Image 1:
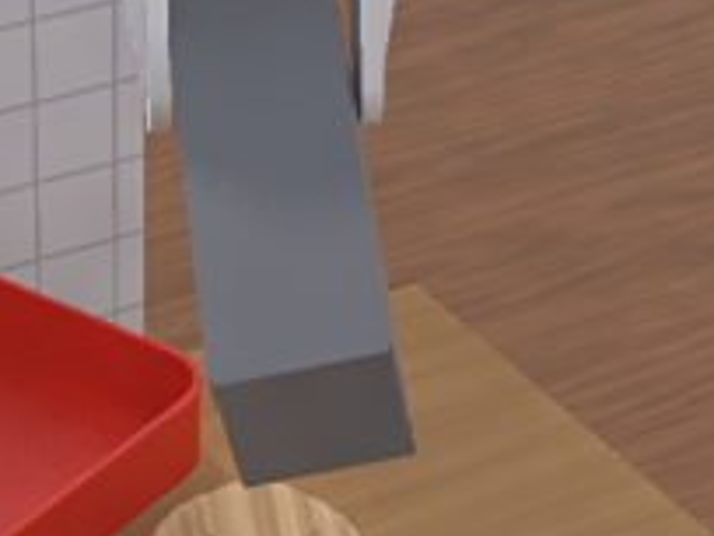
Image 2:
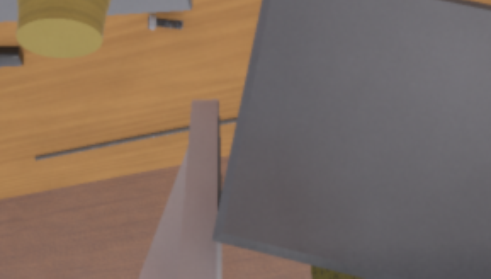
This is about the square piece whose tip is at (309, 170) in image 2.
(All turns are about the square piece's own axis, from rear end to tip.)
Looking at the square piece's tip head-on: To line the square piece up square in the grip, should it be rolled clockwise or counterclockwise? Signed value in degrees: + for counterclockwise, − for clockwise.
-14

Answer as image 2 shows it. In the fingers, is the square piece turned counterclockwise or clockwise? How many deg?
14 deg clockwise
